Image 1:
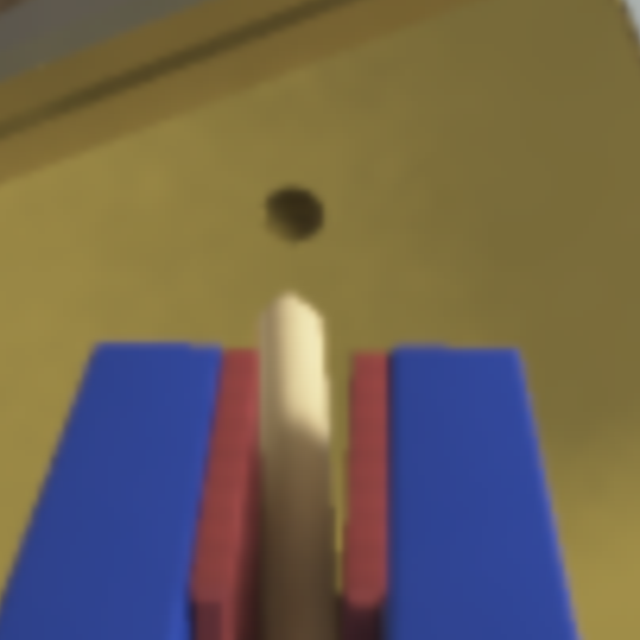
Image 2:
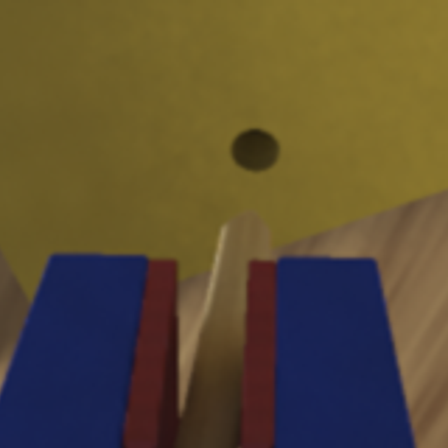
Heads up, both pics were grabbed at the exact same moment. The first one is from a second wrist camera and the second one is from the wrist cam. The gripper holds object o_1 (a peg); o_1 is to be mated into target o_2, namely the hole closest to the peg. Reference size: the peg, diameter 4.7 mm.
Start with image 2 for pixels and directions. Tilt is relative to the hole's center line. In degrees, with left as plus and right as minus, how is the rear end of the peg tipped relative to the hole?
+4°
